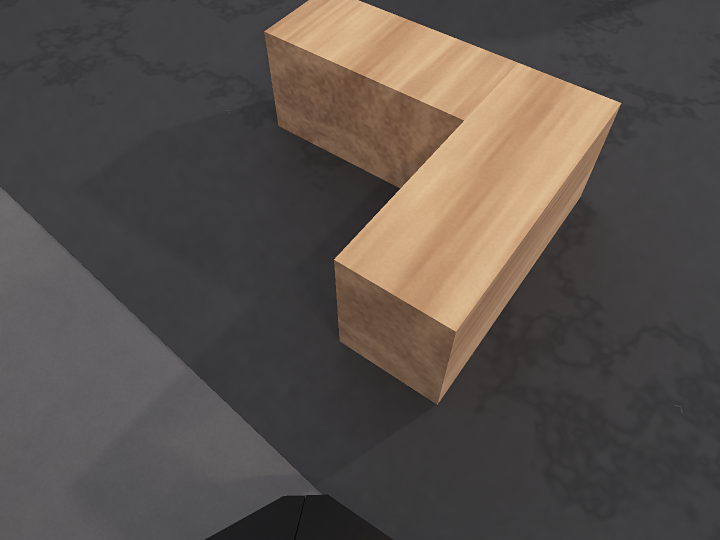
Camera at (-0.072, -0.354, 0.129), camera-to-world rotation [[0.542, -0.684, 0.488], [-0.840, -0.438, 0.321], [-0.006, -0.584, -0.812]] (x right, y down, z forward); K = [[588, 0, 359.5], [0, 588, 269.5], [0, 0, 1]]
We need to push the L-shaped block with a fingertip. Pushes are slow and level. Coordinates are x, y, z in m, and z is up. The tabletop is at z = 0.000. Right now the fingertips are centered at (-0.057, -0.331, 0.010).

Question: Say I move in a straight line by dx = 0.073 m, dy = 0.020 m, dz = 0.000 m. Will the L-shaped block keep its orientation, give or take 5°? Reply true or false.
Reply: true

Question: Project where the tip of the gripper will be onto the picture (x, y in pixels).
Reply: (409, 235)

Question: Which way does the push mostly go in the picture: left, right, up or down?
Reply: up
